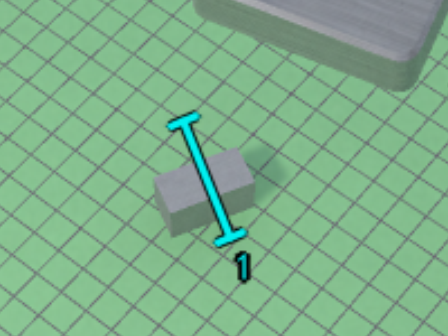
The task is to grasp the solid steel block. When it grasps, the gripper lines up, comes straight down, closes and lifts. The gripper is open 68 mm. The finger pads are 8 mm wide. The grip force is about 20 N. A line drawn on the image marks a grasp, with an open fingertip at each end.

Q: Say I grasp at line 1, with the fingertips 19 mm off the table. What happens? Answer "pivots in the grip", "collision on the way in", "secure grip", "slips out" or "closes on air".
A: secure grip
